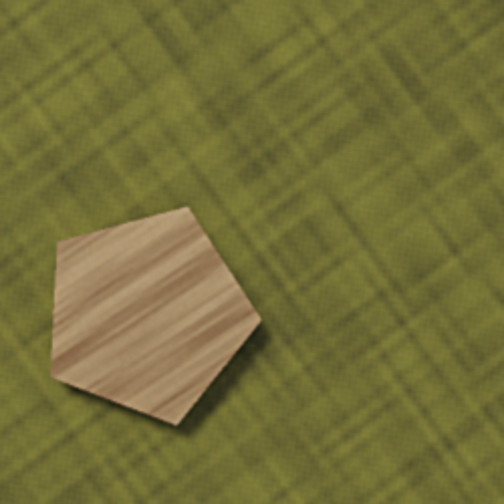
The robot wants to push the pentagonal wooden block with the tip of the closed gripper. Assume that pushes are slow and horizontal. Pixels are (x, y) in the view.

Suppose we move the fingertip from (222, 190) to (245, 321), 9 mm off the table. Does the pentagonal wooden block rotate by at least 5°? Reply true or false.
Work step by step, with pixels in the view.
In the view, it goes mostly down.
The center of mass is at (146, 314).
The push's line passes right of the center of mass.
Pushing down, right of the center of mass, turns it clockwise.
Answer: true
